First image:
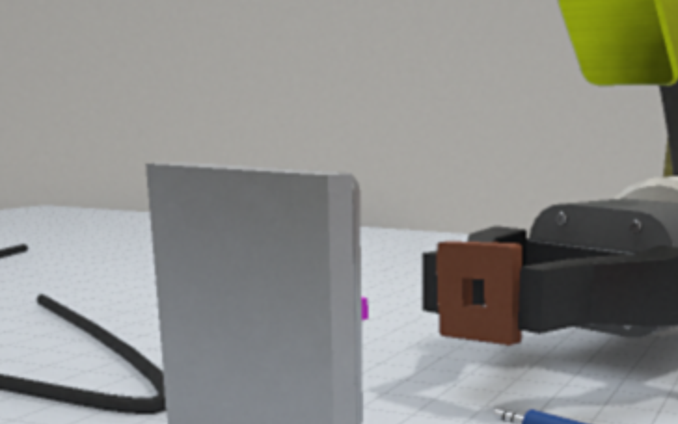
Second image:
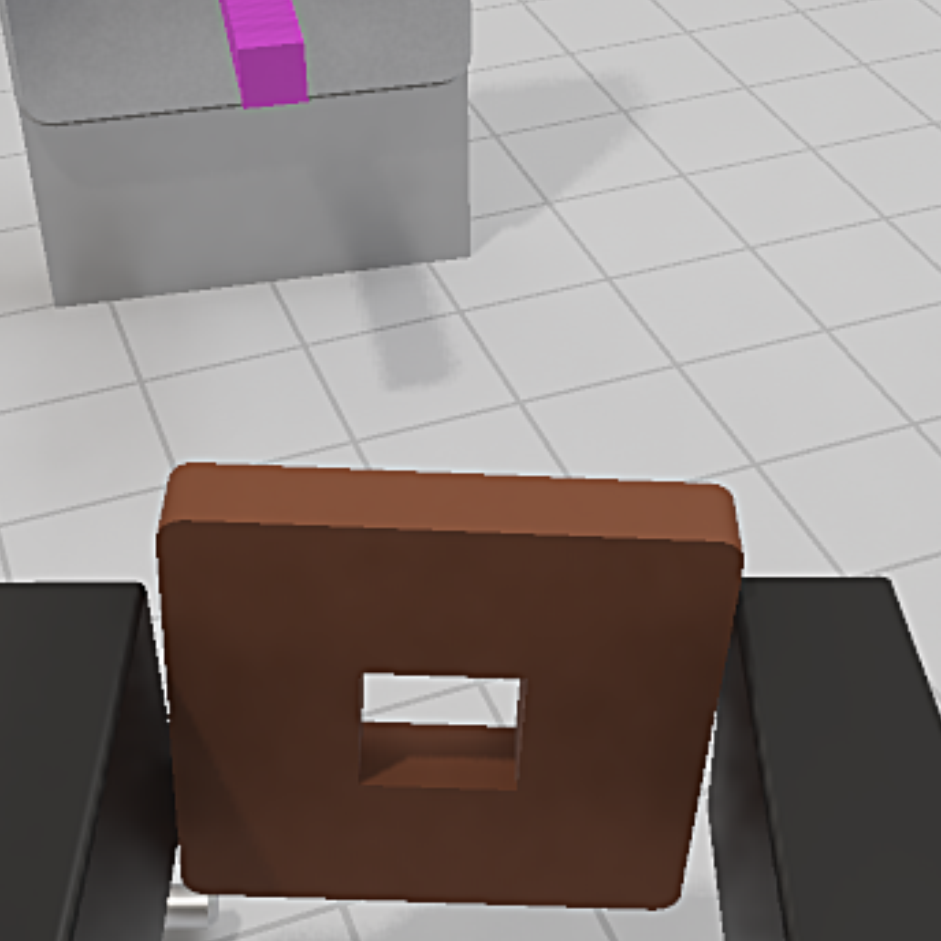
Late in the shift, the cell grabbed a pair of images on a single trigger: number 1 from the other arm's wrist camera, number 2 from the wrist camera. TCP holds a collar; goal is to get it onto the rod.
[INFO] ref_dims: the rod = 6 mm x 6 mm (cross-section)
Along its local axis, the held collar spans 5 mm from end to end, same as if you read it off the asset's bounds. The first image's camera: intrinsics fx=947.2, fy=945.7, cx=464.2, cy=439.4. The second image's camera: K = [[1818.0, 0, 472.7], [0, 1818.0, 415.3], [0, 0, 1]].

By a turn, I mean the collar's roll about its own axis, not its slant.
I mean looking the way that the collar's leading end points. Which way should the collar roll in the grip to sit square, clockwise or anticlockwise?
anticlockwise

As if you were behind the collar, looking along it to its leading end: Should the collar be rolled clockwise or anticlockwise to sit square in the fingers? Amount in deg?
anticlockwise, 4 degrees

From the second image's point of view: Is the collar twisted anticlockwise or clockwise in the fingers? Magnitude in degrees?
clockwise, 4 degrees
